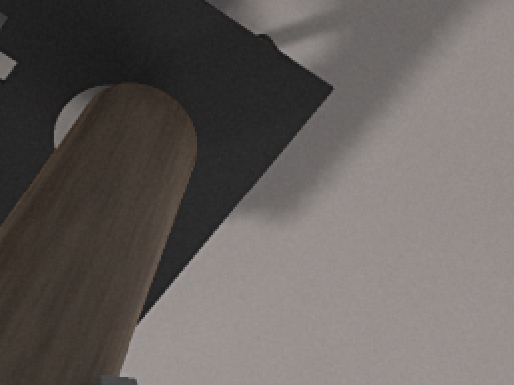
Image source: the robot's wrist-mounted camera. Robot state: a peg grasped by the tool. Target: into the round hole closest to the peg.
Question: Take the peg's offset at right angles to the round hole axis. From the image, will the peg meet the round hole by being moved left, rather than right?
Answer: Yes
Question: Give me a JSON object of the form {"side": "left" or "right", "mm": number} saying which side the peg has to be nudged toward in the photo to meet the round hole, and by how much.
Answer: {"side": "left", "mm": 5.6}
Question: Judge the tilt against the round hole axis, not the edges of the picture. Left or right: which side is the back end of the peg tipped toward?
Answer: Left
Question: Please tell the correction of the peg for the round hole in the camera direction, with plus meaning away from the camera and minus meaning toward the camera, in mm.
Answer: +4.3 mm
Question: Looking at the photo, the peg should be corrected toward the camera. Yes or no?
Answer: No
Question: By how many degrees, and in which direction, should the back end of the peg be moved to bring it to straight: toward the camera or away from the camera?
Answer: 4°, away from the camera
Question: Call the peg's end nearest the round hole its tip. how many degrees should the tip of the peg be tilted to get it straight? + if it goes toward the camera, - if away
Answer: +4°
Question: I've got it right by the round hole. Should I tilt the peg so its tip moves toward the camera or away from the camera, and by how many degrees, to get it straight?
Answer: Tip toward the camera, 4°
